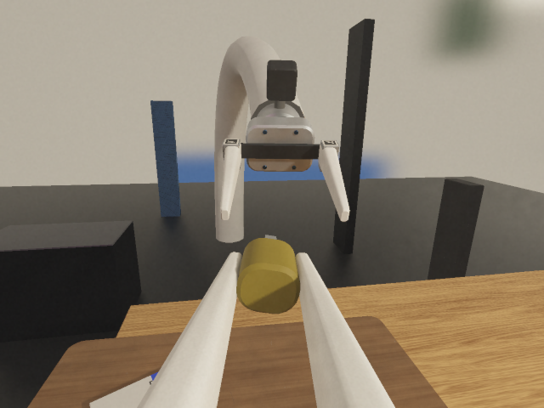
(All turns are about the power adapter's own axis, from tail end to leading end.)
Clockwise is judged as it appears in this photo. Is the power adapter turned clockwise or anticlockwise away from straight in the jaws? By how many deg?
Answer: Clockwise, 9 deg
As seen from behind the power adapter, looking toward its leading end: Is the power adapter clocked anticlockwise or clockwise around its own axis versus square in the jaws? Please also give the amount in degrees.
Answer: Clockwise, 9 deg
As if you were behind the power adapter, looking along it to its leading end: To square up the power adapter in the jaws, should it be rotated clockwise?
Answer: No
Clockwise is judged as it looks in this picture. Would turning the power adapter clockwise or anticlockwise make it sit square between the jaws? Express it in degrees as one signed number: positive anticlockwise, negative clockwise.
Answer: +9
